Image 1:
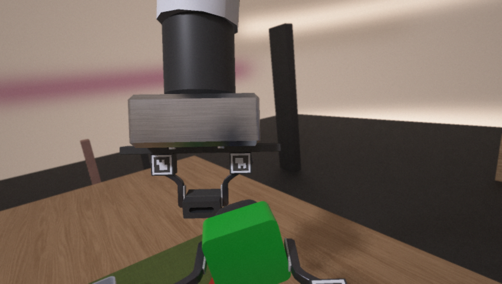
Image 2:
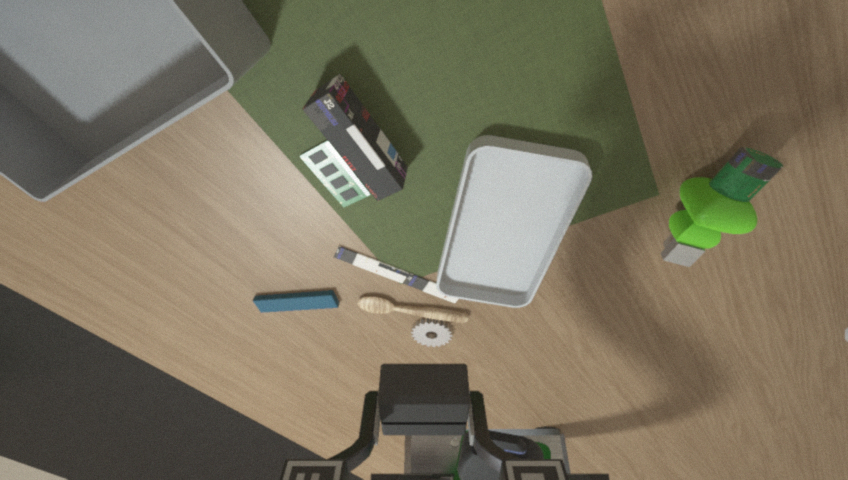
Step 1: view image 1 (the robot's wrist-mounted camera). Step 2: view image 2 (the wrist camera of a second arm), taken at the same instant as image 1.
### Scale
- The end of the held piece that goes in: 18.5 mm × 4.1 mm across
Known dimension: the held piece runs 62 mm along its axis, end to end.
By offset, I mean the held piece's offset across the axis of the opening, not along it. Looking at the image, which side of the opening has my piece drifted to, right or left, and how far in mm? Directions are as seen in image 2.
Right, 26.9 mm
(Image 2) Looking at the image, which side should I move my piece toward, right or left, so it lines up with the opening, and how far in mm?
Left, 26.9 mm
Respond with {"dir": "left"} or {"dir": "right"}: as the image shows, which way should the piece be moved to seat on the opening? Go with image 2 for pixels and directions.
{"dir": "left"}
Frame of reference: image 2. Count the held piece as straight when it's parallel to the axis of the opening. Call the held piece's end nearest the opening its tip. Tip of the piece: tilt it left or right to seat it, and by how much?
Right by 8°
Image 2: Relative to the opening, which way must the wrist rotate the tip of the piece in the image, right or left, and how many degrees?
Right, 8 degrees
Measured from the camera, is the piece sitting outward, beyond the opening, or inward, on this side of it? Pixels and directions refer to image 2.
Inward
